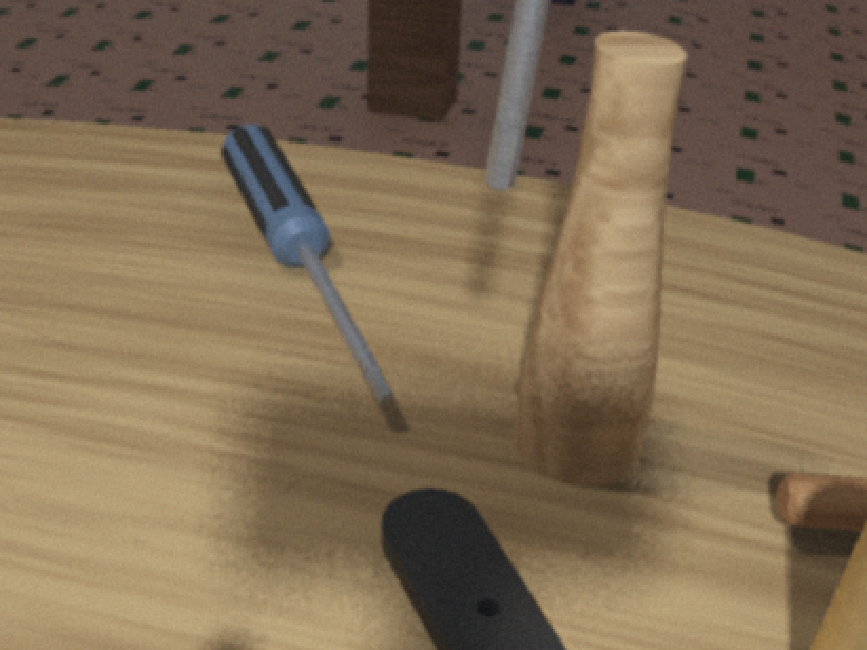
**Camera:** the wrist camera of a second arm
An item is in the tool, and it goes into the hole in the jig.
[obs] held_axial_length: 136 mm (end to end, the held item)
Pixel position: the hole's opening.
(488, 606)
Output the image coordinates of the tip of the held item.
(499, 184)
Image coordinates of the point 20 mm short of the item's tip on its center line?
(523, 51)
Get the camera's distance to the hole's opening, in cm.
22.0 cm
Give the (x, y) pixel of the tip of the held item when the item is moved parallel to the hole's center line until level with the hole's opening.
(459, 609)
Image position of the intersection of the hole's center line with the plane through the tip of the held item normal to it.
(538, 183)
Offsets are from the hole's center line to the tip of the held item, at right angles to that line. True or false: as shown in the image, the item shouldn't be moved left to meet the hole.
True
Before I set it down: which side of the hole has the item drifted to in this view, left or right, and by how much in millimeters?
Left, 5 millimeters
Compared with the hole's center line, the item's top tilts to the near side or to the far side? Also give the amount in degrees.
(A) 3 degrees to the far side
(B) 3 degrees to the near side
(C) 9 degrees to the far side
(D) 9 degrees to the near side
A
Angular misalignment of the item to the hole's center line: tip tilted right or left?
left
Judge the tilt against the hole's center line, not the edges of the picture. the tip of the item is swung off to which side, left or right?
left
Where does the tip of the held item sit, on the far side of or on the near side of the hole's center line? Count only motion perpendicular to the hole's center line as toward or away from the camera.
near side
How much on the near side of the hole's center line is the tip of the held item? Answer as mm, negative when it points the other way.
2
